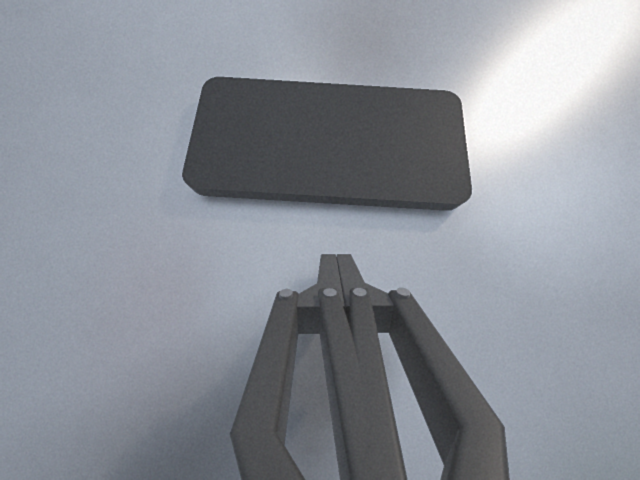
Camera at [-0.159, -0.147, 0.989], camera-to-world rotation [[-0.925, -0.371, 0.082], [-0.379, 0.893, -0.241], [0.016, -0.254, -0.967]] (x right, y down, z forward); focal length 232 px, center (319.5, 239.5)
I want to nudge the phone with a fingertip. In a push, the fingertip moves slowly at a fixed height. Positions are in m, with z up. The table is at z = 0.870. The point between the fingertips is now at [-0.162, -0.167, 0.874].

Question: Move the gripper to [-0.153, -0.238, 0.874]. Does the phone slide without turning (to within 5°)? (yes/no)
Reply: no
